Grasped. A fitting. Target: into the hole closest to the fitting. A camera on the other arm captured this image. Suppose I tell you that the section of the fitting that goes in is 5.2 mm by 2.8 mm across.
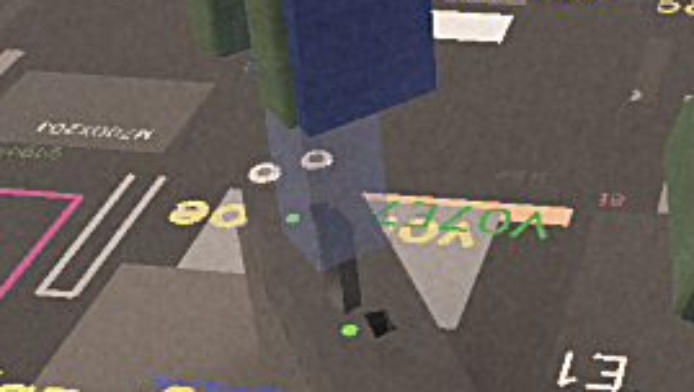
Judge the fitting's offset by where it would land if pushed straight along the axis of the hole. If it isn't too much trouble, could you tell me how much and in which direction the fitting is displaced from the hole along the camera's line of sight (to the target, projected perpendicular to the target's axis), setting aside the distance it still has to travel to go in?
1.0 mm toward the camera
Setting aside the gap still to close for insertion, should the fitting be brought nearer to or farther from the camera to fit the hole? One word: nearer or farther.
farther
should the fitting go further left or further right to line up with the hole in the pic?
further right
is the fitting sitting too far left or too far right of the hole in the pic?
too far left
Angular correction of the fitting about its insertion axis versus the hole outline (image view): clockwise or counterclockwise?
clockwise
